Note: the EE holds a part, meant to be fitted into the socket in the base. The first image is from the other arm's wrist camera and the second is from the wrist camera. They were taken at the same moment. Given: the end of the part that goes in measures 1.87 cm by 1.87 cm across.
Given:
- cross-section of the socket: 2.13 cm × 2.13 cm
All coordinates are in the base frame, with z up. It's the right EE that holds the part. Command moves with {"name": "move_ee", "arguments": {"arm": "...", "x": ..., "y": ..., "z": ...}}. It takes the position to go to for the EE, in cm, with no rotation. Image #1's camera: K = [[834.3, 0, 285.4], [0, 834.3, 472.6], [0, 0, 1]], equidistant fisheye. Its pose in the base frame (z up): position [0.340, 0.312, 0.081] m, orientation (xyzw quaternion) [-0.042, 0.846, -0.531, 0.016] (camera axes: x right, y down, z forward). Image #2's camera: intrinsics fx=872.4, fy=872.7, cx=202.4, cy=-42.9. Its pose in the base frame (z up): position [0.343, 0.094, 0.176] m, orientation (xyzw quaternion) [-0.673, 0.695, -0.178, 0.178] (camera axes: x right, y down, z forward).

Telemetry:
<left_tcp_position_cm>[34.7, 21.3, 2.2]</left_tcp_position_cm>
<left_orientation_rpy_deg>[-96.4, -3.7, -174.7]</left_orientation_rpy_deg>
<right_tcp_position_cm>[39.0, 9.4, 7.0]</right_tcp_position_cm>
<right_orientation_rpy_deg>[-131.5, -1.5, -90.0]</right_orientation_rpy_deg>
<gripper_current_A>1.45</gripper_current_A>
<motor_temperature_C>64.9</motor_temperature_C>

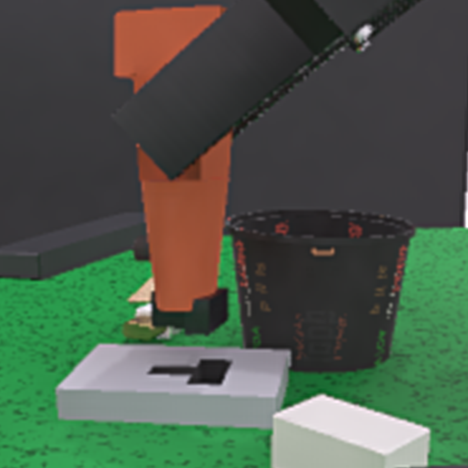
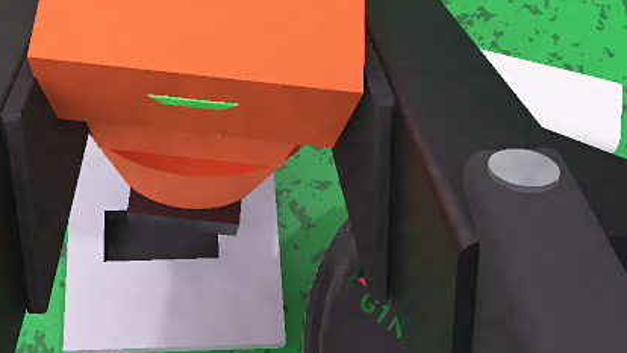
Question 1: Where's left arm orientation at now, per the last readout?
[-96.4, -3.7, -174.7]
